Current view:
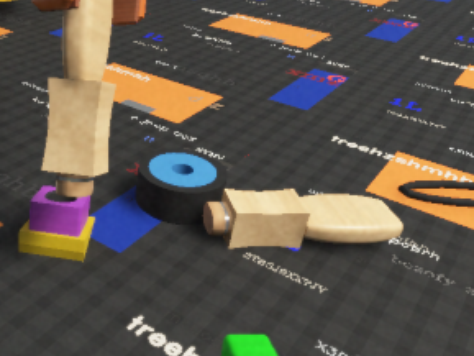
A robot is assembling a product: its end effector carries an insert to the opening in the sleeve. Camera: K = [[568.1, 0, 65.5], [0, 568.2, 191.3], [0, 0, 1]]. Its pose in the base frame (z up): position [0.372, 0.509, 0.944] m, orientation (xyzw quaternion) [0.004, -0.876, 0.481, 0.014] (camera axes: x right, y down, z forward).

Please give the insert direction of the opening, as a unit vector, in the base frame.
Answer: [0.06, 0.29, -0.96]
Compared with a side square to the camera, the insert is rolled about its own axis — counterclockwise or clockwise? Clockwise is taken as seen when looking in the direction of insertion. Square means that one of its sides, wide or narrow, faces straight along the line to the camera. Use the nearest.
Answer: Clockwise
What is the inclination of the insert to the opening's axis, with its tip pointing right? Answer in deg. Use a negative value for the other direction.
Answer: 0.6
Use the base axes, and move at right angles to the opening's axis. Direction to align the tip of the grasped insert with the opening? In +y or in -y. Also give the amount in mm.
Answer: Hard to tell from this view: somewhere between 40.0 mm -y and 30.0 mm -y. I'd look again from closer, or from another side.
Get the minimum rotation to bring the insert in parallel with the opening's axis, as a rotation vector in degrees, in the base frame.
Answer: [-7, 0, 0]
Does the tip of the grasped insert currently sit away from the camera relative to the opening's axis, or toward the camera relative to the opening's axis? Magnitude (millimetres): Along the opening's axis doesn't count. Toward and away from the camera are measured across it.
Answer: Hard to tell from this view: somewhere between 44.0 mm toward and 34.0 mm toward. A closer look or another angle would help.
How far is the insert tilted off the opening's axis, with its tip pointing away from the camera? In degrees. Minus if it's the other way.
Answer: -6.8
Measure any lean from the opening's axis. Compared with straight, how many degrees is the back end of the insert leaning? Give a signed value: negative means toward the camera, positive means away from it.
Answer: +6.8°
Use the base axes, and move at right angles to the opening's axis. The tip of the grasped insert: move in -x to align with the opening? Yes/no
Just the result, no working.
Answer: No
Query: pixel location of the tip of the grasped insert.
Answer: [74, 193]
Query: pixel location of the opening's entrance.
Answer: [61, 196]
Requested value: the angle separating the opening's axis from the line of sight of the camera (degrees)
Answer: 73.9°
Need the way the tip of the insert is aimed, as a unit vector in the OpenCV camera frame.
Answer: [-0.08, 0.99, 0.15]
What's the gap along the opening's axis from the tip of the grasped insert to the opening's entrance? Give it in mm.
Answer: 11.7 mm
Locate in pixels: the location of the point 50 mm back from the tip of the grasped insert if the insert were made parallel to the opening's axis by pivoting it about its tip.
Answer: [89, 27]
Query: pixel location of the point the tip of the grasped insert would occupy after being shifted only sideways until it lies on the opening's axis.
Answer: [64, 166]
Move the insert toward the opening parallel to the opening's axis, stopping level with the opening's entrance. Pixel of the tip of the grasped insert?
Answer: [70, 228]
